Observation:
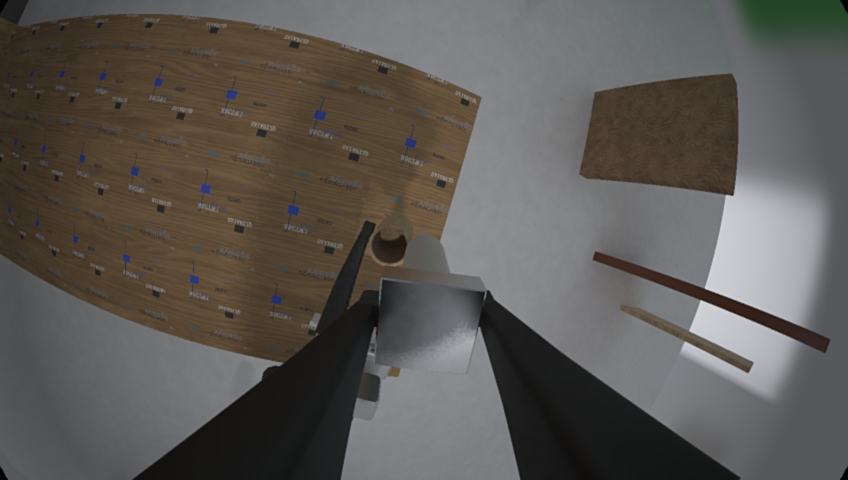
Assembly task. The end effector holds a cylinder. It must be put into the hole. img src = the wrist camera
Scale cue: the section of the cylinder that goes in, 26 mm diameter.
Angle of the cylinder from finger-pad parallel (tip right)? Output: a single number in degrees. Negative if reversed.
0

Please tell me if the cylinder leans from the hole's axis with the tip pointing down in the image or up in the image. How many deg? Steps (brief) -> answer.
Tip at (424, 253)
50 mm back along its center line: (425, 279)
If it were straight, that would be at (425, 279)
The difference has a component of 0.0 px up in the image
At about 1.85 px/mm, that's 0.0 / 1.85 = 0.0 mm
Its rear end leans asin(0.0 / 50) = 0° that way
Final answer: 0°

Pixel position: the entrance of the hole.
(389, 246)

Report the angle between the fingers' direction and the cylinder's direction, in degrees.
0

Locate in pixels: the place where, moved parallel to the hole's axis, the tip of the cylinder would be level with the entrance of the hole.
(424, 246)
